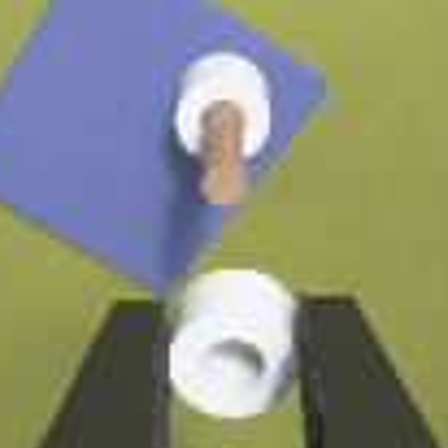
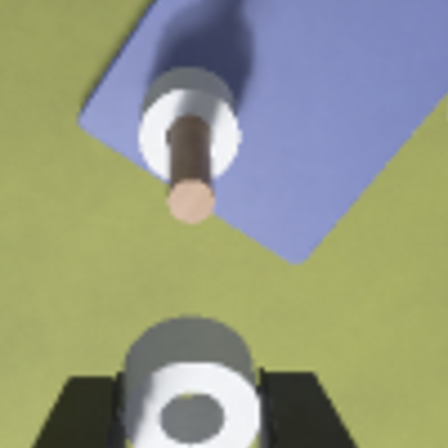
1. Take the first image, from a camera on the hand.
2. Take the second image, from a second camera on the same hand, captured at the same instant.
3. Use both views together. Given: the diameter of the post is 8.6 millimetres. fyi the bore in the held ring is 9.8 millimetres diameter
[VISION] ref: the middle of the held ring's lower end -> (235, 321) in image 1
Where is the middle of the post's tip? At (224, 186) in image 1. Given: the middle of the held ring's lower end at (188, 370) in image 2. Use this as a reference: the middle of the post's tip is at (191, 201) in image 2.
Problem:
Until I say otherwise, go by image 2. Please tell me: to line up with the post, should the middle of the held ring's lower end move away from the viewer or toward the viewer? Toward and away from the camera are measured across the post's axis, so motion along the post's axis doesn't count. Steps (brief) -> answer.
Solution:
Image 2: leading end at (188, 370), post at (191, 201)
Image 1: leading end at (235, 321), post at (224, 186)
Let g be the gap along the axis, d the offset away from image 2's camera, and s the offset to the right in image 2
s ≈ -1.4 mm
In image 2 it looks 25.5 mm out along the axis: 0.44 g + 0.9 d + 0.01 s = 25.5
In image 1 it looks 21.6 mm out along the axis: 0.48 g - 0.88 d + 0.01 s = 21.6
Solving: g = 51.2 mm, d = 3.3 mm
Answer: toward
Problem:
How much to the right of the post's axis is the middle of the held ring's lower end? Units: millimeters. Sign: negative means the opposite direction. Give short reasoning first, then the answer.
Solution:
Leading end at (188, 370), post at (191, 201)
Gap along the axis ≈ 51.1 mm
Pushed straight on, it lands at (184, 218)
Its miss has a component of 7.7 px to the left
Scale that way ≈ 5.35 px/mm
Offset = 7.7 / 5.35 = 1.4 mm
Answer: -1.4
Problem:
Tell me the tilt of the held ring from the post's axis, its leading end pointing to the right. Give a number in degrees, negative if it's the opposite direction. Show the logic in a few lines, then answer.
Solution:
Leading end at (188, 370)
10 mm back along its center line: (191, 409)
If it were straight, that would be at (188, 407)
The difference has a component of 2.5 px to the right
At about 6.7 px/mm, that's 2.5 / 6.7 = 0.4 mm
Its back end leans asin(0.4 / 10) = 2° that way, so its leading end points to the left
Answer: -2
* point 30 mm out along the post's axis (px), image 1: (225, 268)
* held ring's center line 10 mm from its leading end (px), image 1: (234, 356)
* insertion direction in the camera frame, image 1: [-0.01, -0.64, 0.77]
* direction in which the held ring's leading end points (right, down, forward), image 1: [0.03, -0.62, 0.79]
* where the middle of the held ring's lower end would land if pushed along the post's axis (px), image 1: (231, 171)
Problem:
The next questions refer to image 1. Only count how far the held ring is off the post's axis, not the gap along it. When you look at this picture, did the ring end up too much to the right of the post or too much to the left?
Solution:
right
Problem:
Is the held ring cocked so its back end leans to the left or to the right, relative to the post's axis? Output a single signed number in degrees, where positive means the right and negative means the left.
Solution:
-2
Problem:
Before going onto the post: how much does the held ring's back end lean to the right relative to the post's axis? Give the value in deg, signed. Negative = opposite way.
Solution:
-2
